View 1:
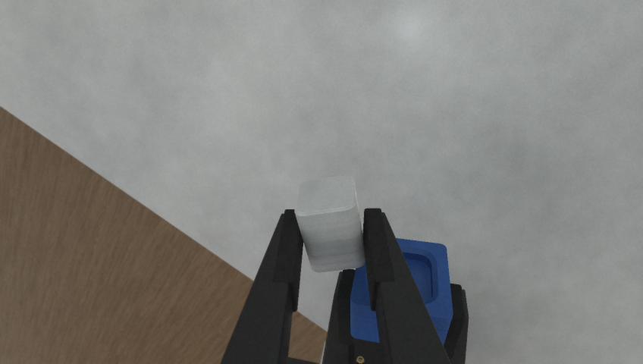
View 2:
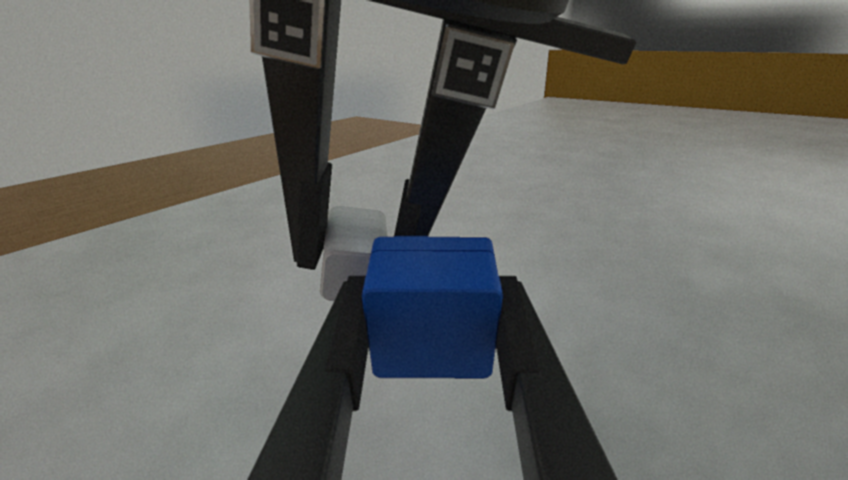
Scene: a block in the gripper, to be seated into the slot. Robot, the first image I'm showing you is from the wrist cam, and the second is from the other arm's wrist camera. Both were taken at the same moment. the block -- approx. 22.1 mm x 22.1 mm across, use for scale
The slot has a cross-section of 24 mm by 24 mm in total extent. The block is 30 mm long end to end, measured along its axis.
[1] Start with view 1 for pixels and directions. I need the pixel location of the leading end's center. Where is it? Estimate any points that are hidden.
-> [338, 251]

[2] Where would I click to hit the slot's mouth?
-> [401, 271]

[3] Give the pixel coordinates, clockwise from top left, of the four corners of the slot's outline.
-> [374, 245], [431, 252], [434, 301], [368, 291]

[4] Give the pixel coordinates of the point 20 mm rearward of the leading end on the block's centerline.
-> [329, 214]

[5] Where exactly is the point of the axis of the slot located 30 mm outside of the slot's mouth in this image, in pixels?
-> [409, 213]

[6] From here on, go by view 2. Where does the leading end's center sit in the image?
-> [354, 280]

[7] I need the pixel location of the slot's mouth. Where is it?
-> [432, 282]

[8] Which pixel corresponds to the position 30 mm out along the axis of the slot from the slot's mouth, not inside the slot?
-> [433, 231]

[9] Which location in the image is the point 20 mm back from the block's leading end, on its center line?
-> [355, 245]

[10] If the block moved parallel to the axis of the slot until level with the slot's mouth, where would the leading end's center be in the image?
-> [352, 287]

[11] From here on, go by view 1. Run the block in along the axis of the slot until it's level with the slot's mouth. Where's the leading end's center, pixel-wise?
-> [338, 257]

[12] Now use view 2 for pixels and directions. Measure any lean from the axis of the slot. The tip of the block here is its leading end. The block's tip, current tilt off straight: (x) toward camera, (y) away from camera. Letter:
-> x

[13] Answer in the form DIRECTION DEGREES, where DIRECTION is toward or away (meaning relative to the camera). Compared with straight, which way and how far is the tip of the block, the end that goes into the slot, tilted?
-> toward 2

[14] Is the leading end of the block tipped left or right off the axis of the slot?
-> right

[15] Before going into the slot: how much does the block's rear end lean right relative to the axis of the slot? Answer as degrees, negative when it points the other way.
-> -8

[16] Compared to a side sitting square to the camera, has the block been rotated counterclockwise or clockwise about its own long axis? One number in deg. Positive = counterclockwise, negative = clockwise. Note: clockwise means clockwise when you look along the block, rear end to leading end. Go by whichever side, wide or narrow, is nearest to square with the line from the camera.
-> 5

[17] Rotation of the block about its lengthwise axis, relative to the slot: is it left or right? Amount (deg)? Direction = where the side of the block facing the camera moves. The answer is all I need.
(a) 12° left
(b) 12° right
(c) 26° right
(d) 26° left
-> b

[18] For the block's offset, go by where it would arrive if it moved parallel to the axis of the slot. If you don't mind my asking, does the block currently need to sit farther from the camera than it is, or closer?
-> closer

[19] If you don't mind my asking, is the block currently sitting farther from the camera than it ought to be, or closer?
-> farther

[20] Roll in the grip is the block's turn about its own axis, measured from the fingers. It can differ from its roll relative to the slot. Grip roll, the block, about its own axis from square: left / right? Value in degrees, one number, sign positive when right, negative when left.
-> 0

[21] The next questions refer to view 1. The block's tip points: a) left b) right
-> b

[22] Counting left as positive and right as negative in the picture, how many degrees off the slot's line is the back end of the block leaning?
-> 8°

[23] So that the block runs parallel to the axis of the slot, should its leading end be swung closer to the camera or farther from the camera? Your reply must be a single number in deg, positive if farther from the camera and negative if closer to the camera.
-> 1

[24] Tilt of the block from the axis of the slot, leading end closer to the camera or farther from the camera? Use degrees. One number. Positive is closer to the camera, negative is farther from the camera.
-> 1
